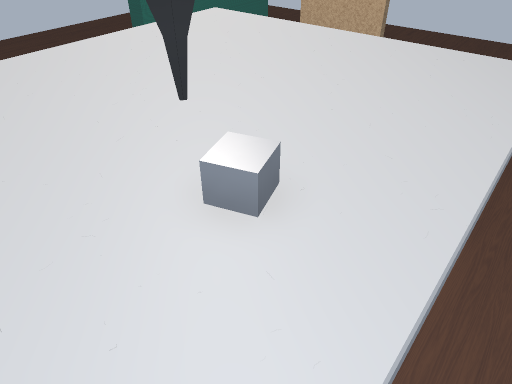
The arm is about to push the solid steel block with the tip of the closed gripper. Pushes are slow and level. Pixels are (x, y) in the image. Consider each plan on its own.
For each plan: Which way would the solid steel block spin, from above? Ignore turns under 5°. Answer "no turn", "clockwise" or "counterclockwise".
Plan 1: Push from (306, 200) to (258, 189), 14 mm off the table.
clockwise
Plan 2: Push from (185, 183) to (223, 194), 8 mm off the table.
counterclockwise
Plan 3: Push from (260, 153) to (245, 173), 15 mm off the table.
no turn
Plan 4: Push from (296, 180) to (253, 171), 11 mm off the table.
counterclockwise
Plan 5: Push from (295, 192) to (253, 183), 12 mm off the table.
no turn
